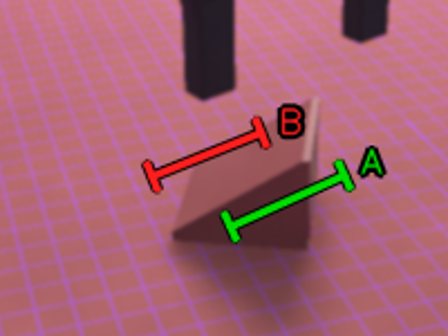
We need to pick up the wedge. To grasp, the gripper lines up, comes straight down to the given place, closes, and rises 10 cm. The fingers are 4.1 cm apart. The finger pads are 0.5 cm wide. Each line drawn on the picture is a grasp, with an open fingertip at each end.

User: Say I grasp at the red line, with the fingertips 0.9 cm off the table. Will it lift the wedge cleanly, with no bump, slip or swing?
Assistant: No
